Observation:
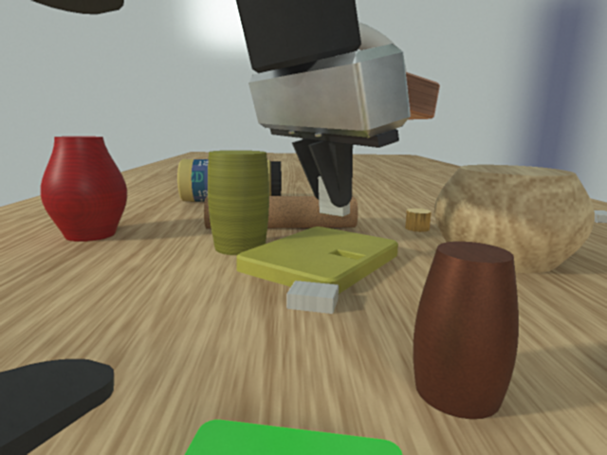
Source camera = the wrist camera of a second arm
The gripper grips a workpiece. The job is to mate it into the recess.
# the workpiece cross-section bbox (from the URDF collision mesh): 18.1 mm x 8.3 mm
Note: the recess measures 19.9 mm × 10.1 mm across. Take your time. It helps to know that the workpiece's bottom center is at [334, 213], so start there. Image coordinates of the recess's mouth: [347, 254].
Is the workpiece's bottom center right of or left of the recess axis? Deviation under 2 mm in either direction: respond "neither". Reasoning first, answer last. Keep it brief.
Bottom at [334, 213], recess at [347, 254]
Gap along the axis ≈ 25.6 mm
Pushed straight in, it lands at [333, 251]
Its miss has a component of 13.9 px left
Scale that way ≈ 1.53 px/mm
Offset = 13.9 / 1.53 = 9.1 mm
Final answer: Left

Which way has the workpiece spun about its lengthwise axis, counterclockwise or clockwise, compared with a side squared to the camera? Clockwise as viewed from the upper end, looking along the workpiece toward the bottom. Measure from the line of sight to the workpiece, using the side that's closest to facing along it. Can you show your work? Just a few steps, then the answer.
Across its bottom, its midline runs from [323, 211] to [346, 215]
Square to the camera, that would run from [321, 213] to [348, 213]
So it's rolled about 34° clockwise
Final answer: Clockwise

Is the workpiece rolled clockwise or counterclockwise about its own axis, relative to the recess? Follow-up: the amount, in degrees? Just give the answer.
Clockwise, 3°

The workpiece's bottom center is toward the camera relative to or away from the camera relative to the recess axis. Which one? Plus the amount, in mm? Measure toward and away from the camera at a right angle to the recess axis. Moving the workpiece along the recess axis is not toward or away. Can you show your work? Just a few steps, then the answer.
Bottom at [334, 213], recess at [347, 254]
Gap along the axis ≈ 25.6 mm
Pushed straight in, it lands at [333, 251]
Its miss has a component of 2.5 px away from the camera
Scale that way ≈ 0.46 px/mm
Offset = 2.5 / 0.46 = 5.4 mm
Final answer: Away, 5.4 mm

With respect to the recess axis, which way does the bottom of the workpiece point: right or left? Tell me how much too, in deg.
Right, 3°

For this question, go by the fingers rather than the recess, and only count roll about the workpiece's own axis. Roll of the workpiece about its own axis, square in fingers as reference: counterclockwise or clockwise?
Counterclockwise

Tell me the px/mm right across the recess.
1.5

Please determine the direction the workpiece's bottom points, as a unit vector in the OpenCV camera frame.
[0.05, 0.95, 0.30]

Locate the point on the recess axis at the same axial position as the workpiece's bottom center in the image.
[348, 215]
